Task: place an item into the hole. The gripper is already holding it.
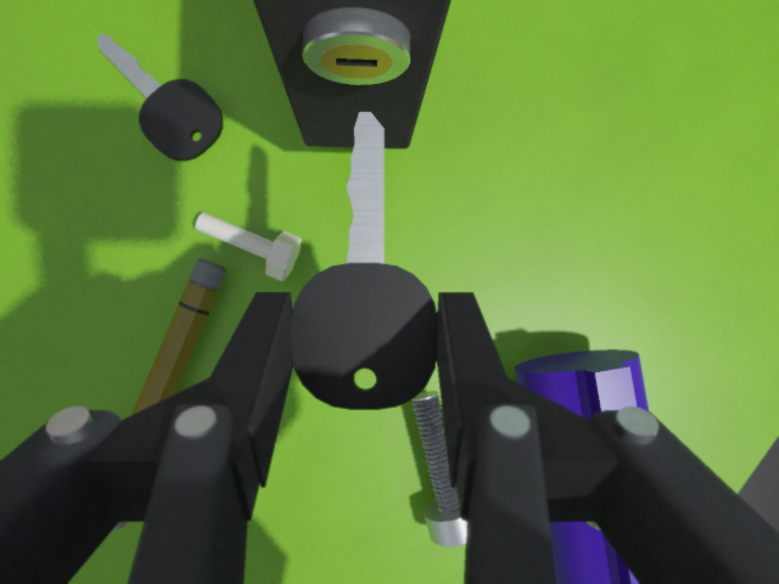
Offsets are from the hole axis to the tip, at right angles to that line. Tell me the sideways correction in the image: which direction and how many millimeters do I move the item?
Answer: Left, 1.7 mm
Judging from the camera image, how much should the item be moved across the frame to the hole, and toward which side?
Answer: 1.7 mm toward the left
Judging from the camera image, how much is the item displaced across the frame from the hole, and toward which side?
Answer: 1.7 mm toward the right
